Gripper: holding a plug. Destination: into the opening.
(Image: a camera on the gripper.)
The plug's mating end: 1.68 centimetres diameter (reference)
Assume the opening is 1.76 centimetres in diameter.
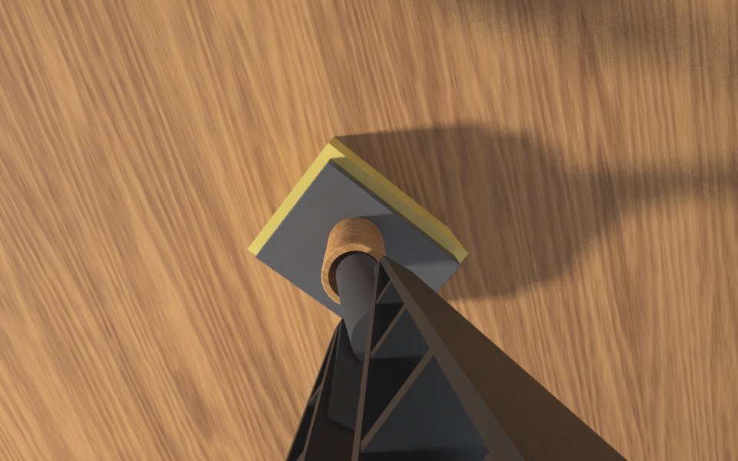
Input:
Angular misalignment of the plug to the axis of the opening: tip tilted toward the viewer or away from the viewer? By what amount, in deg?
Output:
toward, 6°
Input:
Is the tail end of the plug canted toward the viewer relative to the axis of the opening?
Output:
no
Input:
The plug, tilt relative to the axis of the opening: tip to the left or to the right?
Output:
left
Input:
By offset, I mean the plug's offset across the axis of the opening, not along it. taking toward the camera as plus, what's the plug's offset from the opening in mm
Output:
+1.9 mm
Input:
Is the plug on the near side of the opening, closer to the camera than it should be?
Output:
Yes
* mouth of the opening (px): [355, 276]
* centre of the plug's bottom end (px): [357, 273]
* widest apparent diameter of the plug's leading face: 44 px
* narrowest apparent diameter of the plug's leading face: 38 px
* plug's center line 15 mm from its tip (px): [367, 296]
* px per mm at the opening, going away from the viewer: 2.9
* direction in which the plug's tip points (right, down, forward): [-0.23, -0.35, 0.91]
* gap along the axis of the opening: 2.6 mm
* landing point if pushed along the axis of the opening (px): [357, 270]
